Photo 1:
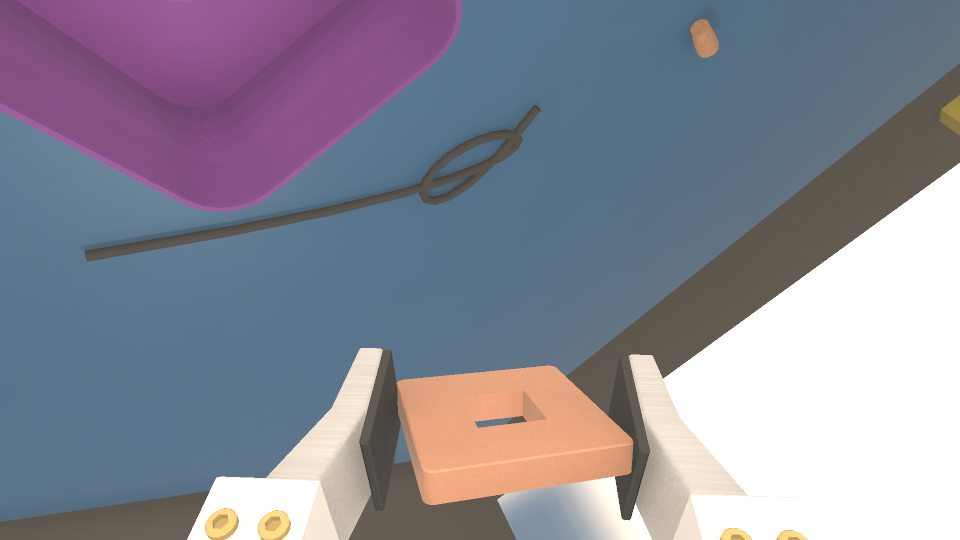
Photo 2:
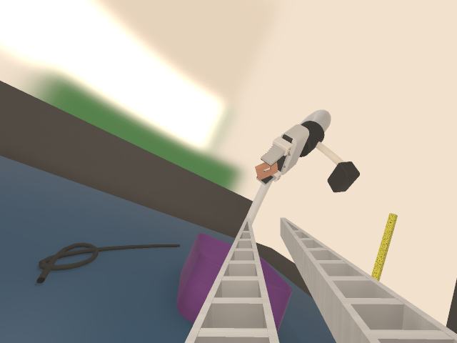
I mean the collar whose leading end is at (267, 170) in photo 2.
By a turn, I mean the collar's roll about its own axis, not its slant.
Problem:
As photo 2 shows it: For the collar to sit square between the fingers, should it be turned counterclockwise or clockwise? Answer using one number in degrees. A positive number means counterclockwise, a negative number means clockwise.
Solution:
-18
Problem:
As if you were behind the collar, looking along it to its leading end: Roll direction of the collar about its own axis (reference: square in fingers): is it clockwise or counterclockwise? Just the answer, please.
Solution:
clockwise
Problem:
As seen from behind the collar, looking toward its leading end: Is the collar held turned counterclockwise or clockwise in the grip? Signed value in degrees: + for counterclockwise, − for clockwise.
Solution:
-18
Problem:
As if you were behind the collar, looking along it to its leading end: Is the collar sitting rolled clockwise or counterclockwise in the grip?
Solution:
clockwise
